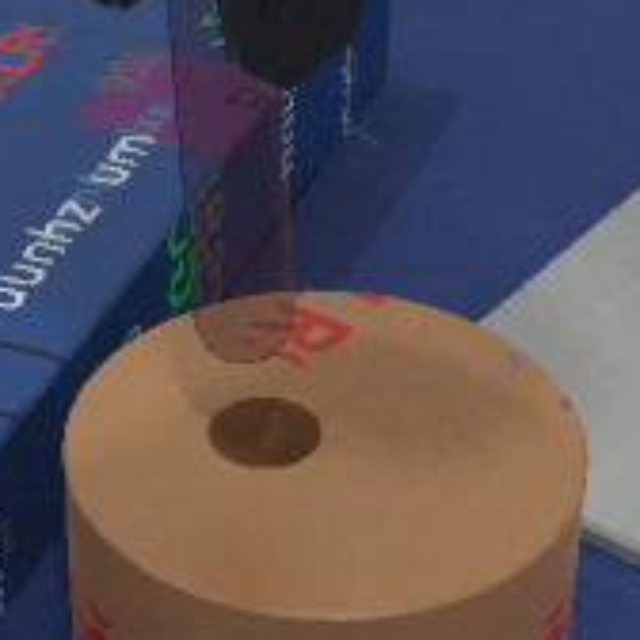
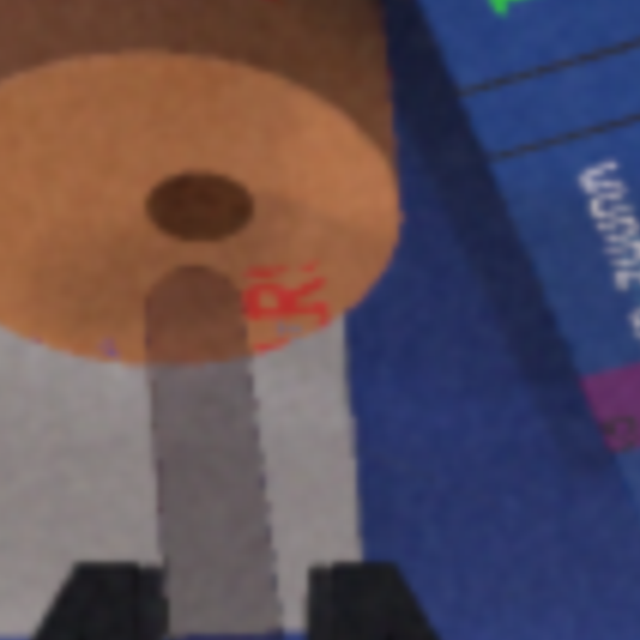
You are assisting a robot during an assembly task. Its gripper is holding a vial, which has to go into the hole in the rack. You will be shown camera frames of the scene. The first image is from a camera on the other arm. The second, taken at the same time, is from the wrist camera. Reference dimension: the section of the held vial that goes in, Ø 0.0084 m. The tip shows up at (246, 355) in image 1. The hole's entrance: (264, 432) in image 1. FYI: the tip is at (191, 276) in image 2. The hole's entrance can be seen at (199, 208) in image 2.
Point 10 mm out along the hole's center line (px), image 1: (266, 339)
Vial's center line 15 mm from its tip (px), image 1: (235, 198)
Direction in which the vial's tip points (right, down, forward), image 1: [0.06, 0.83, 0.55]
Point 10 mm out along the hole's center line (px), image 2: (198, 295)
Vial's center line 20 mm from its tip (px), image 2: (209, 475)
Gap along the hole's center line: 0.0102 m
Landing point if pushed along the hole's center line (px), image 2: (193, 186)
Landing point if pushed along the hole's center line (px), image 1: (246, 450)
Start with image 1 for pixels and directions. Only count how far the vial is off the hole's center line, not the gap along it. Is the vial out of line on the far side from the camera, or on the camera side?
On the camera side, 2.6 mm.
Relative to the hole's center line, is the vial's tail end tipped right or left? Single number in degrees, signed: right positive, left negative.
-4
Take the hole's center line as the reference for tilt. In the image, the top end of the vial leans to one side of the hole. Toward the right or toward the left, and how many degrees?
Toward the left, 4°
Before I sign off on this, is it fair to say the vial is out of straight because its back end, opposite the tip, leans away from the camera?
Yes
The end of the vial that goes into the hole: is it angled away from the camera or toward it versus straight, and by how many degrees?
Toward the camera, 4°
